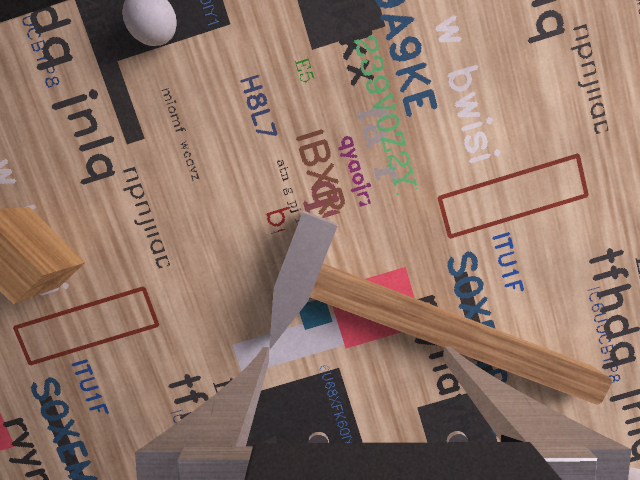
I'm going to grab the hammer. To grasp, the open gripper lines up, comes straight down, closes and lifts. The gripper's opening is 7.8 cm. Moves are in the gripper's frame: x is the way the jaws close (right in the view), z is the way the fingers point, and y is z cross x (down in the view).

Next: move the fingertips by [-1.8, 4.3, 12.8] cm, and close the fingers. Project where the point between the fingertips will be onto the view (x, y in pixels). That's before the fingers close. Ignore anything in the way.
[317, 338]

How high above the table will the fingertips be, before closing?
1.5 cm

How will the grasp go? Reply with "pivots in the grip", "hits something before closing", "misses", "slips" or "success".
pivots in the grip

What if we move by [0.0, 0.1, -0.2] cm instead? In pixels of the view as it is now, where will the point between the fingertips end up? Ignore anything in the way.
[356, 358]

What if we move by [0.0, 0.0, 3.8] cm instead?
[349, 325]

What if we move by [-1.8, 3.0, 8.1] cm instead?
[316, 346]

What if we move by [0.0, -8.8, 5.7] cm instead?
[348, 163]

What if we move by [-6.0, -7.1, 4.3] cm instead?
[237, 193]

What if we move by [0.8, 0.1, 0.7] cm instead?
[372, 348]

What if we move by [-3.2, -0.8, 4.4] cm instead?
[290, 307]

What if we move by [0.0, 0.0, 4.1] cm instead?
[349, 323]
